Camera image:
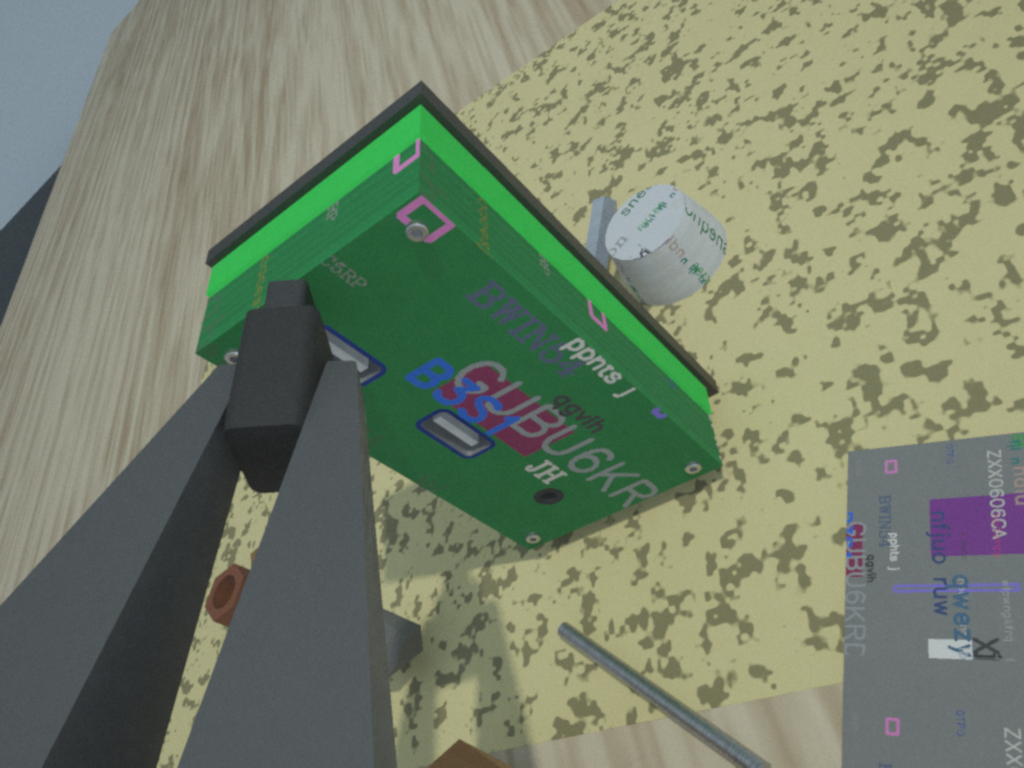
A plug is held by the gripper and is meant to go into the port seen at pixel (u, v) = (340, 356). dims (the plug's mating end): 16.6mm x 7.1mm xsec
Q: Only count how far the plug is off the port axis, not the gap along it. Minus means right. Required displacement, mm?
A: -9 mm
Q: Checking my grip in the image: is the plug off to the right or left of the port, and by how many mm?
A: Left, 9 mm
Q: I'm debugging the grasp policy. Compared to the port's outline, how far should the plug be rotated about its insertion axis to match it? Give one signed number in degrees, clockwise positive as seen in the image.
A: -35.8°
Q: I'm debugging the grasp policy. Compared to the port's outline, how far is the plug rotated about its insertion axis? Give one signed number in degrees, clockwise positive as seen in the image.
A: 35.8°
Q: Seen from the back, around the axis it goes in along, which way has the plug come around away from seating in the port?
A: Clockwise
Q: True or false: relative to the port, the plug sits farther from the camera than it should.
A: False
